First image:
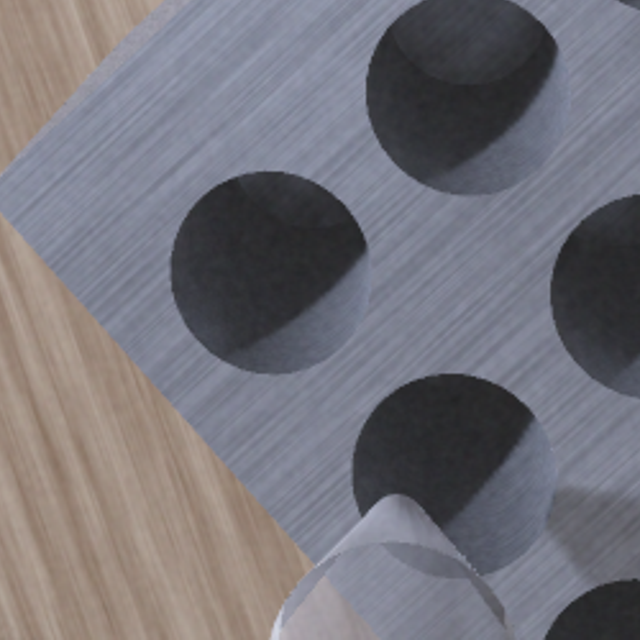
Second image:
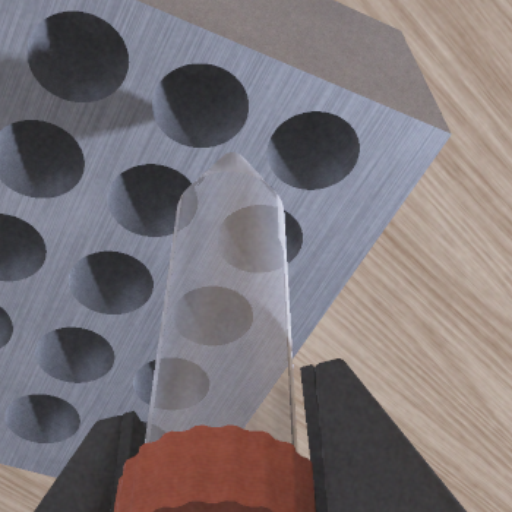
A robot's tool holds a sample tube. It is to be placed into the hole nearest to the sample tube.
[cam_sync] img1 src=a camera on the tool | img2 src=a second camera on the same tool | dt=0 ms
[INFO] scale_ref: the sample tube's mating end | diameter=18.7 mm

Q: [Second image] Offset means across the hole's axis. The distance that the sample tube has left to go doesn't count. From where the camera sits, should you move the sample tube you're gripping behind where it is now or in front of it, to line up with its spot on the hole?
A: In front
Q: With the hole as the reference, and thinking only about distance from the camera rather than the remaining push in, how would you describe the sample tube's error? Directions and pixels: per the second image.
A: Further from the camera than the target
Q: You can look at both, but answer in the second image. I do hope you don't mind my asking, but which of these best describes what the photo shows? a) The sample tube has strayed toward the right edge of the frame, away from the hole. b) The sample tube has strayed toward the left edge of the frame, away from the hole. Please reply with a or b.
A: a
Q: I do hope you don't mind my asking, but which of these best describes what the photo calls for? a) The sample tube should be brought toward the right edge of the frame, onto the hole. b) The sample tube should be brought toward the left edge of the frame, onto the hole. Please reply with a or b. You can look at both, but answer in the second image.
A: b
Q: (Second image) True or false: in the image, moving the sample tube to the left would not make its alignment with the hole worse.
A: True
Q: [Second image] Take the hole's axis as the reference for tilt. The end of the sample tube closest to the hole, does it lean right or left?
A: It leans right.
